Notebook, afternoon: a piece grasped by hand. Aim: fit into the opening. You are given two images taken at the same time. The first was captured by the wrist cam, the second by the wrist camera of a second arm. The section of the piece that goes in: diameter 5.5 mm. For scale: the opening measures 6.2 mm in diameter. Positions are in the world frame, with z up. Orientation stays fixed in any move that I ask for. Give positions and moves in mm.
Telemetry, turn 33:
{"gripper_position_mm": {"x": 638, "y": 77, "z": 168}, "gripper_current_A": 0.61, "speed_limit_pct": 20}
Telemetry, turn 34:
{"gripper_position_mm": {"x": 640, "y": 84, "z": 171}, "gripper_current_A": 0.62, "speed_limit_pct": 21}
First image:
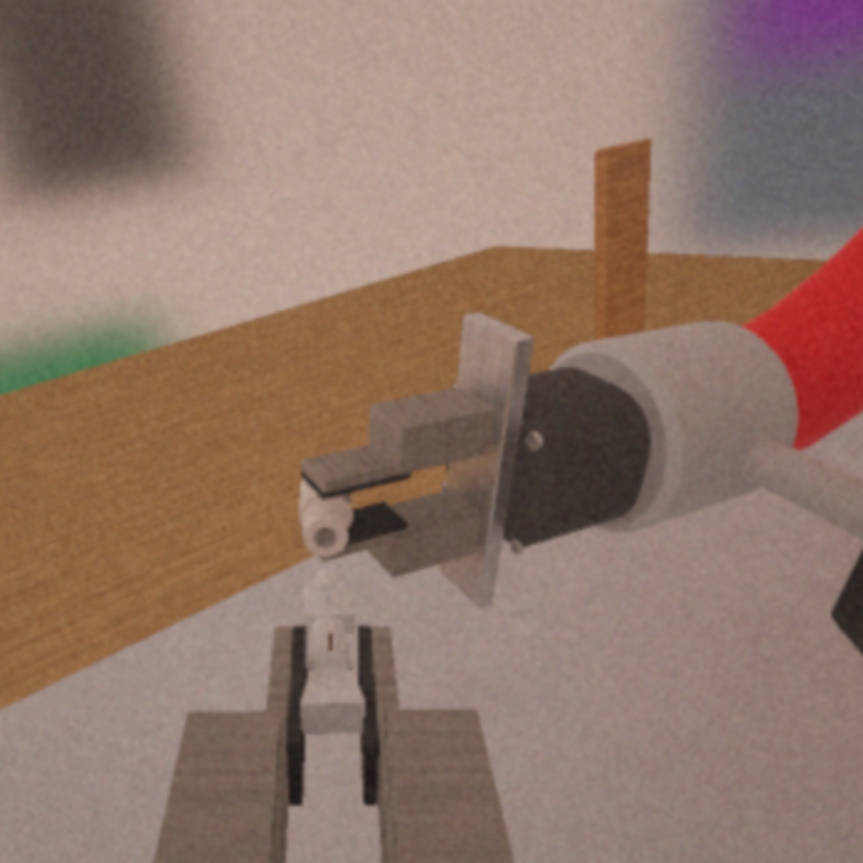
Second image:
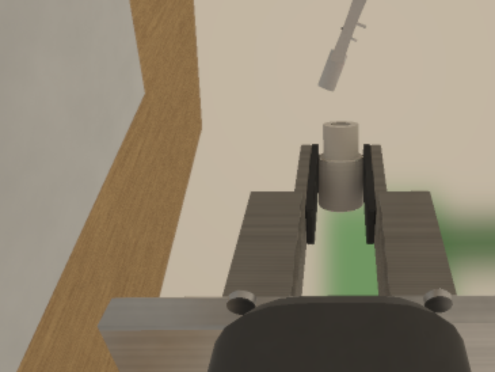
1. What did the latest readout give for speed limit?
21%

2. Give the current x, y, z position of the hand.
{"x": 640, "y": 84, "z": 171}

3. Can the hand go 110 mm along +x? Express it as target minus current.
{"x": 110, "y": 0, "z": 0}

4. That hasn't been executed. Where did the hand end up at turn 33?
{"x": 638, "y": 77, "z": 168}
